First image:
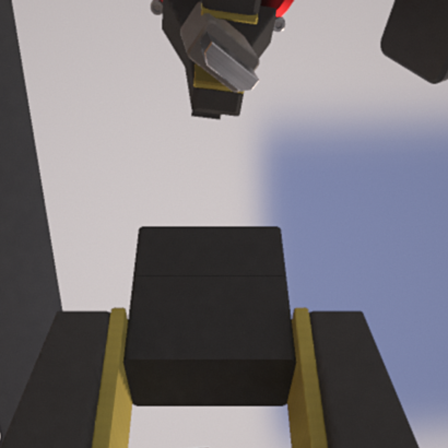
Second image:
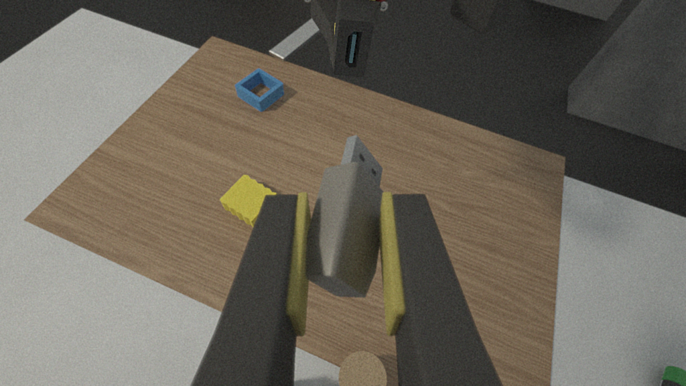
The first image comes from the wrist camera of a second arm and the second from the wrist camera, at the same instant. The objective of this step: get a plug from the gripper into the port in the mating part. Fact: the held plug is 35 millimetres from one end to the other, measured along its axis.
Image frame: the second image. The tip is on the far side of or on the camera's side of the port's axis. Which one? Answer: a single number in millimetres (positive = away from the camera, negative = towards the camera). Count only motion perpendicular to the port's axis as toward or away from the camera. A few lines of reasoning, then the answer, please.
The second image: tip at [363, 153], port at [352, 50]
The first image: tip at [230, 70], port at [209, 254]
Let g be the gap along the axis, d the offset away from the second image's camera, and s the offset to the right in the second image
s ≈ 1.1 mm
In the second image it looks 24.6 mm out along the axis: 0.5 g + 0.87 d - 0.01 s = 24.6
In the first image it looks 41.2 mm out along the axis: 0.72 g + 0.14 d + 0.68 s = 41.2
Solving: g = 57.1 mm, d = -4.5 mm
So: -4.5
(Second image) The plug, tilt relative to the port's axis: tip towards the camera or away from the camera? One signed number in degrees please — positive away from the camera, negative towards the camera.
-5
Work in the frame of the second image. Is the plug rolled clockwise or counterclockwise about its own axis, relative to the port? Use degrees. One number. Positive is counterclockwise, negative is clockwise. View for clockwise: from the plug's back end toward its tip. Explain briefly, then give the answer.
Across its tip, its midline runs from [355, 155] to [370, 151]
Matched to the port, that would run from [354, 151] to [371, 155]
So it's rolled about 38° counterclockwise
So: 38
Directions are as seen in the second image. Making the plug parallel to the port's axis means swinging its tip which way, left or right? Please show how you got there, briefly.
Tip at [363, 153]
30 mm back along its center line: [340, 263]
If it were straight, that would be at [370, 260]
The difference has a component of 31.0 px left
At about 4.79 px/mm, that's 31.0 / 4.79 = 6.5 mm
Its back end leans asin(6.5 / 30) = 13° that way, so its tip points right
So: left
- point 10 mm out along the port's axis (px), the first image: [209, 212]
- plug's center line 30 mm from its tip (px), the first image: [212, 35]
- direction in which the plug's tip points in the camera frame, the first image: [0.13, 0.65, -0.75]
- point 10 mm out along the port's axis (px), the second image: [353, 65]
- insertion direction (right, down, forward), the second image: [-0.01, -0.80, 0.60]
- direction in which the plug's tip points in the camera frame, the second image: [0.19, -0.84, 0.50]
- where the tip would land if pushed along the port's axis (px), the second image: [355, 38]
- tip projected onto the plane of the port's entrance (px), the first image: [238, 253]
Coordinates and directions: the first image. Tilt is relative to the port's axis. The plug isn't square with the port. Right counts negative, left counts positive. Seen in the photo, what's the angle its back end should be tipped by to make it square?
-8°
